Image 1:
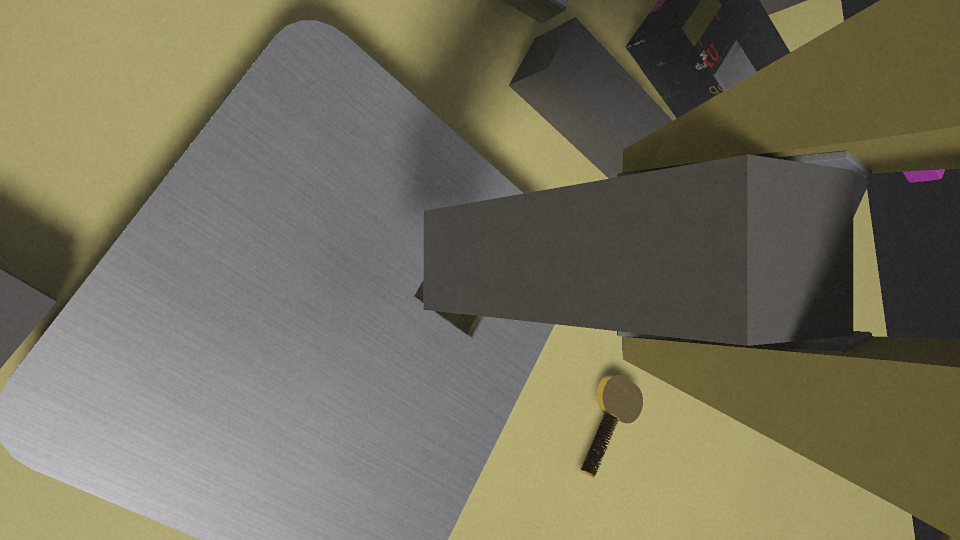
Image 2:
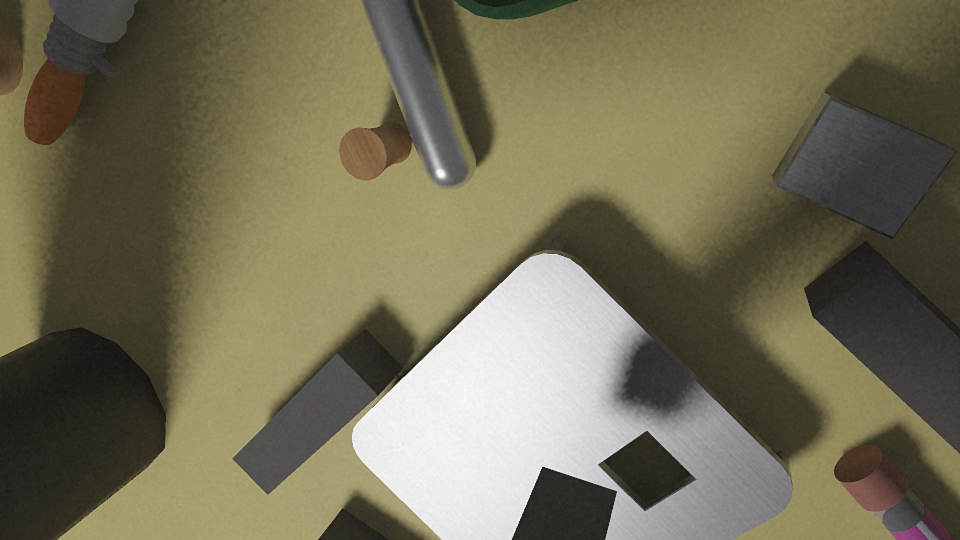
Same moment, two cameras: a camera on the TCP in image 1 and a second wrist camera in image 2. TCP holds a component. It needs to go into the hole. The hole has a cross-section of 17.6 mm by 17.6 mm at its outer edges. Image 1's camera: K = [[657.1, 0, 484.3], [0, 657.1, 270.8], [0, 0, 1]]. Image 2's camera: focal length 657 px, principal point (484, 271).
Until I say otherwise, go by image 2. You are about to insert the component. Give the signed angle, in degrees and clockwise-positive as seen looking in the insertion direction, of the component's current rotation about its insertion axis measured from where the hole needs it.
-34°
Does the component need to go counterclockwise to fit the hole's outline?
No
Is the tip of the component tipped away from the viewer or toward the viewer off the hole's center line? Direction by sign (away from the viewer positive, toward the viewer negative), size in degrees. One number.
-1
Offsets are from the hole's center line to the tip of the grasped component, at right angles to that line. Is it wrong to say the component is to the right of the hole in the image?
Yes
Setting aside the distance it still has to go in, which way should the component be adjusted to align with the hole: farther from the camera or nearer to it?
Farther
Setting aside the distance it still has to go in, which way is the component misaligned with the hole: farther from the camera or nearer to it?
Nearer
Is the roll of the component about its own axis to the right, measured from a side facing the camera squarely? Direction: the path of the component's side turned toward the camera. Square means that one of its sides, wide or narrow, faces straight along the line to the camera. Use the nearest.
No
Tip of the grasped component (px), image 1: (466, 260)
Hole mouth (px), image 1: (462, 284)
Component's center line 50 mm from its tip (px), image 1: (678, 255)
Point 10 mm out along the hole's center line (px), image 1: (485, 284)
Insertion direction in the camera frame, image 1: [-0.54, 0.02, 0.84]
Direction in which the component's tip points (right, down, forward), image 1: [-0.53, 0.00, 0.85]
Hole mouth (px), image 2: (645, 472)
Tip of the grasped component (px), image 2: (572, 507)
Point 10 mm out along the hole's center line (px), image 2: (641, 496)
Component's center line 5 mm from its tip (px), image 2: (567, 522)
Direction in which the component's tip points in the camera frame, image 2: [0.33, -0.35, 0.87]
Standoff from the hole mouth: 27 mm
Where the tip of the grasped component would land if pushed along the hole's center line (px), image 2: (592, 440)
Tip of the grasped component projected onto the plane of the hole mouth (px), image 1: (402, 264)
